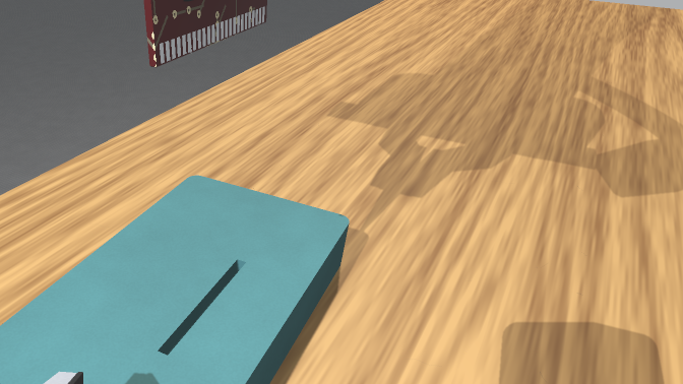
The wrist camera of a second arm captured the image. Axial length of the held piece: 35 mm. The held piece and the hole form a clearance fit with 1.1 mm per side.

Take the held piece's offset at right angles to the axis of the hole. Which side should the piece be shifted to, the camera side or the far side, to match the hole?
The far side, 1.6 mm.

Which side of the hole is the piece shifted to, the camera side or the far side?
The camera side, 1.6 mm.

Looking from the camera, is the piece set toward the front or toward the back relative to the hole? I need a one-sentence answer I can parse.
It is set toward the front.

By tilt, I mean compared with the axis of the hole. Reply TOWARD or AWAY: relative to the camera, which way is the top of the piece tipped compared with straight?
AWAY

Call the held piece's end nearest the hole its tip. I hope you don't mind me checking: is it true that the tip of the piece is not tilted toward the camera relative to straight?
No

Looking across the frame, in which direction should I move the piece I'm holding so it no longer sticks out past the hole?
To the left.

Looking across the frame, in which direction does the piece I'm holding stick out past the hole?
To the right.
